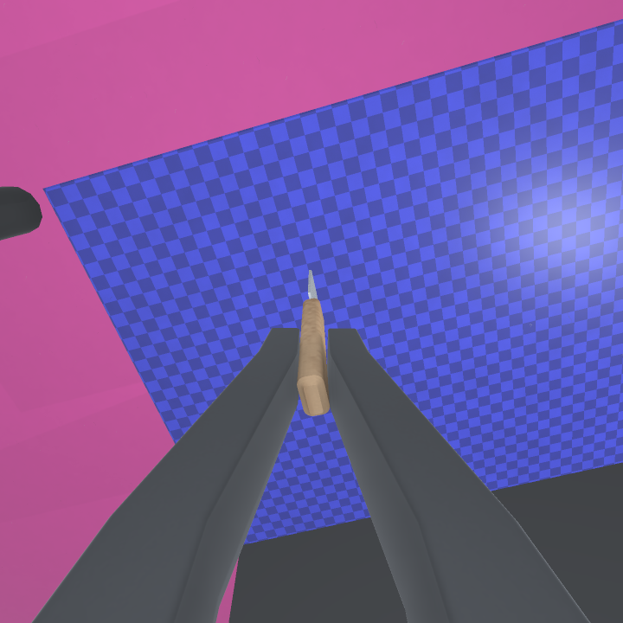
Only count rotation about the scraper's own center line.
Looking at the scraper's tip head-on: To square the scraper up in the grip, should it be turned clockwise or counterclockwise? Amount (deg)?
counterclockwise, 12°
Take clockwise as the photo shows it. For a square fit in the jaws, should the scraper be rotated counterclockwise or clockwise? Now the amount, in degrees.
clockwise, 12°
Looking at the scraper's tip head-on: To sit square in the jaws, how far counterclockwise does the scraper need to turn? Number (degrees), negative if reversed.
12
